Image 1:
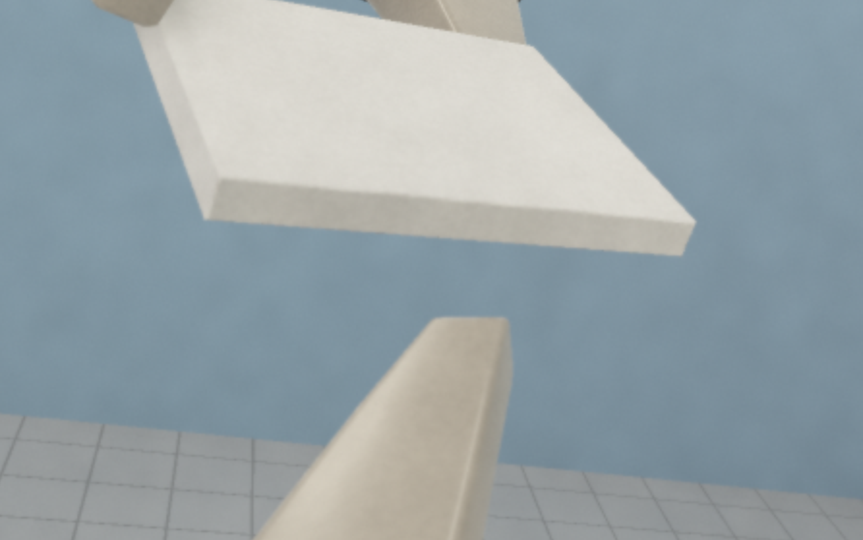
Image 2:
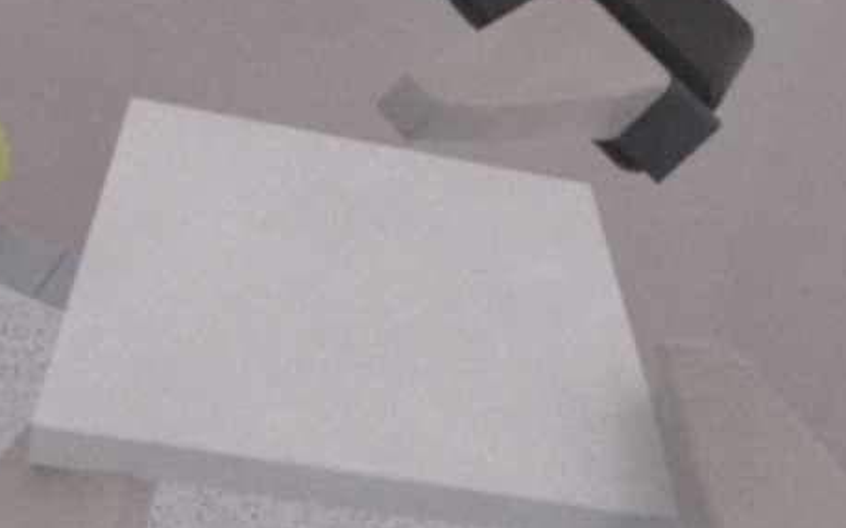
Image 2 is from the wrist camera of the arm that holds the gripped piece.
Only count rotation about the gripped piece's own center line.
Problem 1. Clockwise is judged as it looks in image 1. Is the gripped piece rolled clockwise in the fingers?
No
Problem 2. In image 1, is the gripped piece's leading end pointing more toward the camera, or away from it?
Toward
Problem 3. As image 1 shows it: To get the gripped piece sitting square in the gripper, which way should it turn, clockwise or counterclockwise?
Clockwise
